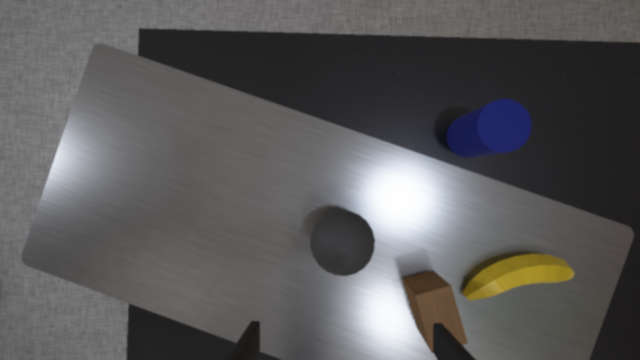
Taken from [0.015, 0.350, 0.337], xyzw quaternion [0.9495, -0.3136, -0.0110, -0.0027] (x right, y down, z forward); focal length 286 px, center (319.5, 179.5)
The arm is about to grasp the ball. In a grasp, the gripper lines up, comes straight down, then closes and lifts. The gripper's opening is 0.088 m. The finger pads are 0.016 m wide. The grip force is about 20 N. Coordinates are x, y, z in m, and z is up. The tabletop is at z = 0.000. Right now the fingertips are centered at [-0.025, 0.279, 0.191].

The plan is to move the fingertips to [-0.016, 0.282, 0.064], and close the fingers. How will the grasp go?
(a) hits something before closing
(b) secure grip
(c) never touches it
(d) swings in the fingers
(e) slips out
e

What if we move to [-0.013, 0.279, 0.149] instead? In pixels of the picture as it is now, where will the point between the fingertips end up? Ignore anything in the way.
[355, 292]

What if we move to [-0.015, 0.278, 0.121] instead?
[350, 279]

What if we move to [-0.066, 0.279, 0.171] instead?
[286, 359]

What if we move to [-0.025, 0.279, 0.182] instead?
[344, 327]

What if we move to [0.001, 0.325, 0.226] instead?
[335, 252]

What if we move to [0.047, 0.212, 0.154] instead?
[496, 325]

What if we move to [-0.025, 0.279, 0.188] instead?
[345, 333]
